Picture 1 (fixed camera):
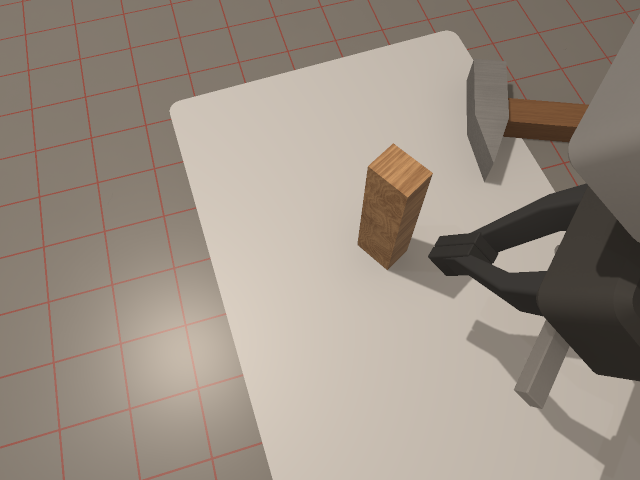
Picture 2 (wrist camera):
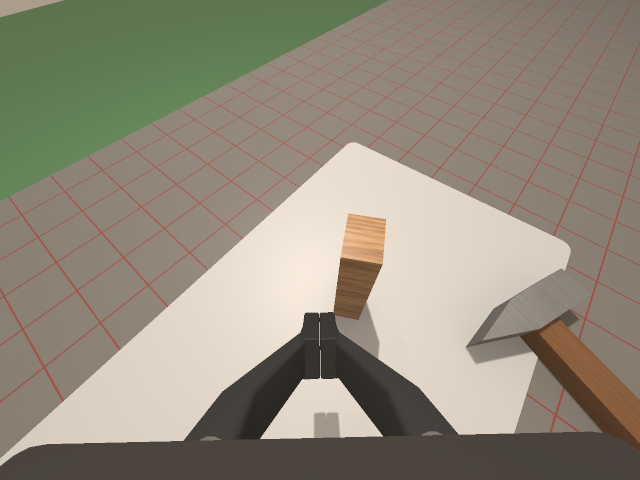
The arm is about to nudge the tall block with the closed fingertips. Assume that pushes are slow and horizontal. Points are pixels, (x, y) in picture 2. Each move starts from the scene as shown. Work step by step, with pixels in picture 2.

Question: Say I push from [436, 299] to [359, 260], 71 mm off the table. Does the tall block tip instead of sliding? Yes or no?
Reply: Center of mass: [354, 276]
The push is 71 mm up, and the edge of the base is 12 mm past the center of mass.
Tipping takes table friction over about 0.2, and most tables have more.
Answer: Yes

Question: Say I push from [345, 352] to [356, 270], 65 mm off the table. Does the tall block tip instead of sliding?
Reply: Center of mass: [354, 276]
The push is 65 mm up, and the edge of the base is 14 mm past the center of mass.
Tipping takes table friction over about 0.2, and most tables have more.
Answer: Yes.
